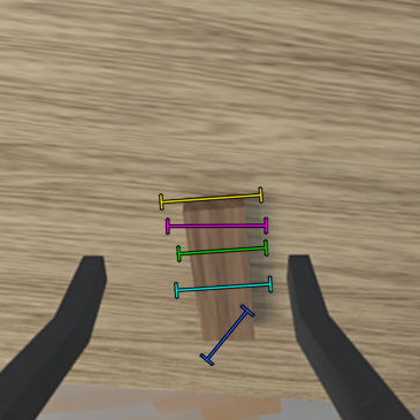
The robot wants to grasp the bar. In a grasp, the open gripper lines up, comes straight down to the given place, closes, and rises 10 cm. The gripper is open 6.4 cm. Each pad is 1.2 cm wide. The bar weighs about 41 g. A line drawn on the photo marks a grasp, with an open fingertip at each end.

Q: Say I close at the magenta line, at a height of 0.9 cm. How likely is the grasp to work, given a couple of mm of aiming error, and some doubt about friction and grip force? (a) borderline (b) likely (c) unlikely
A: b
